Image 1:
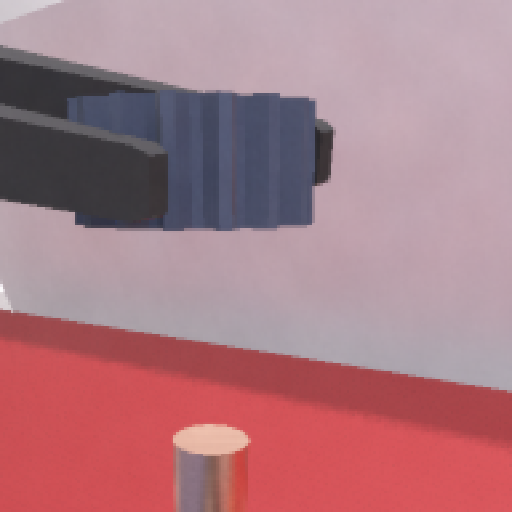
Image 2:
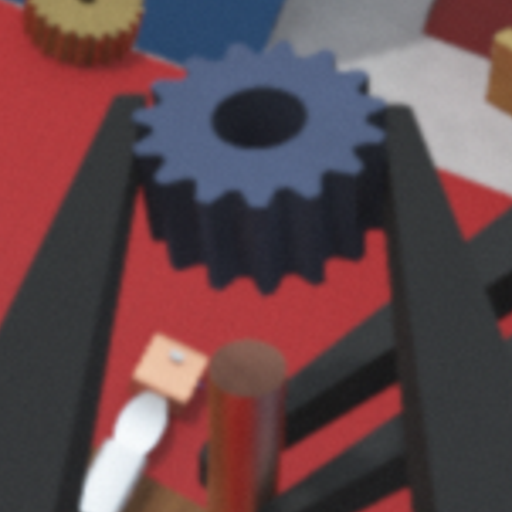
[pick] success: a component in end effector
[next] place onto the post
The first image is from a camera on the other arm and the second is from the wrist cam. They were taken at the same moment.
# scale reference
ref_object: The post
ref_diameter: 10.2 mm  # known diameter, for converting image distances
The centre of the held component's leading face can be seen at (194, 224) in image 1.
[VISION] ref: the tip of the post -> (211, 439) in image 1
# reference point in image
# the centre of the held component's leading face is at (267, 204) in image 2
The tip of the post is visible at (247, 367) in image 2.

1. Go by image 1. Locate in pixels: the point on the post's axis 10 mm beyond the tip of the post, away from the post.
(211, 368)
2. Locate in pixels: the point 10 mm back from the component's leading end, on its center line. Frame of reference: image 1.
(192, 132)
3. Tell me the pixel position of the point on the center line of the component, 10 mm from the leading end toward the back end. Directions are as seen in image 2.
(261, 140)
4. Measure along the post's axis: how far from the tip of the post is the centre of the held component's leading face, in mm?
28.0 mm
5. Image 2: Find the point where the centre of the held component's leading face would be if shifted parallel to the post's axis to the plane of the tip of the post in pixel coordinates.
(260, 375)
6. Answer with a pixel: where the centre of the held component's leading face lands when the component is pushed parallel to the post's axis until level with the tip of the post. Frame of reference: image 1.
(195, 440)
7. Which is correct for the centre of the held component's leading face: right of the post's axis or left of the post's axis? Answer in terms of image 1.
left
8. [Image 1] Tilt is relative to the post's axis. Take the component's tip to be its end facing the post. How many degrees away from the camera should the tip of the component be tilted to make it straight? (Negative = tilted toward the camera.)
8°
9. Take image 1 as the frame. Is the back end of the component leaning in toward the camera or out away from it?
away
